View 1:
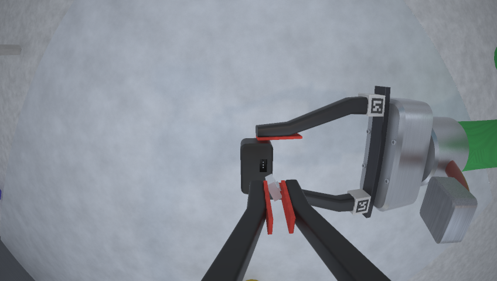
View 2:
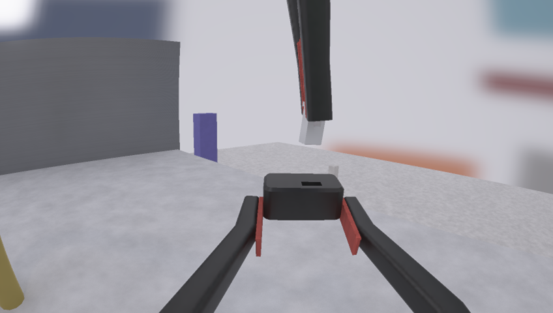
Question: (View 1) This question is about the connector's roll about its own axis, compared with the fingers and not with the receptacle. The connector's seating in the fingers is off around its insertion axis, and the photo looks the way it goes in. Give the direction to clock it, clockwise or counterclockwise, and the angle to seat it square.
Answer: clockwise, 27°
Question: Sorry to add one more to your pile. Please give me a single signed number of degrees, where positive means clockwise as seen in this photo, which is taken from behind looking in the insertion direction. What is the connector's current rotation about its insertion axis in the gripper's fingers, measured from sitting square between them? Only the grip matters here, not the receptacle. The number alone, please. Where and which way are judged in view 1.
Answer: -27
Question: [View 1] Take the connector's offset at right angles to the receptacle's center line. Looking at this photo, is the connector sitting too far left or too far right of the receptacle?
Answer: It's sitting too far right.
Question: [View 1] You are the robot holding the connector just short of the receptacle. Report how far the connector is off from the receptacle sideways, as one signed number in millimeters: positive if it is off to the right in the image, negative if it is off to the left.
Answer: +2.9 mm
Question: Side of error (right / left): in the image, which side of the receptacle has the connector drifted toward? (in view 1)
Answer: Right
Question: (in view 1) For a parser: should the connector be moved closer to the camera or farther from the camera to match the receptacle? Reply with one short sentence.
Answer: It should be moved closer to the camera.
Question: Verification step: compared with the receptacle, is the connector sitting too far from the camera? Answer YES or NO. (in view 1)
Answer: YES
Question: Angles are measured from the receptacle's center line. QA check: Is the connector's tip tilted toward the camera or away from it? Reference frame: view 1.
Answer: The tip is tilted 7° away from the camera.
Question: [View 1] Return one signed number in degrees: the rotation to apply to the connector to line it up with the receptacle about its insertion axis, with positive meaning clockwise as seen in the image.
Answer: 28
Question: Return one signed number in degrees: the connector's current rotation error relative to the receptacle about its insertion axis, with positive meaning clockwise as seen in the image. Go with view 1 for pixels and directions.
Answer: -28
